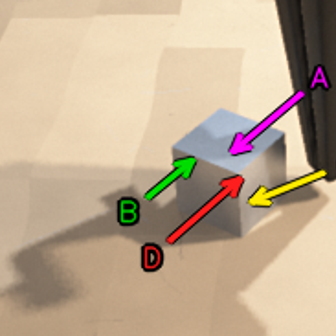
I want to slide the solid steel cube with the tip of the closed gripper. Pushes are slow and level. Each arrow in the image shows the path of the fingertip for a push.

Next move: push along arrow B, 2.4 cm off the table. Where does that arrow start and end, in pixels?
From (148, 196) to (192, 160)

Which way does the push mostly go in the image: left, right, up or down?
right

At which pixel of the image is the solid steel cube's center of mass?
(231, 171)

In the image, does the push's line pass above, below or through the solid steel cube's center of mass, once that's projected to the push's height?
Above it

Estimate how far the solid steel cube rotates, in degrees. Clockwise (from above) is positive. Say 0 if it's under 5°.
24
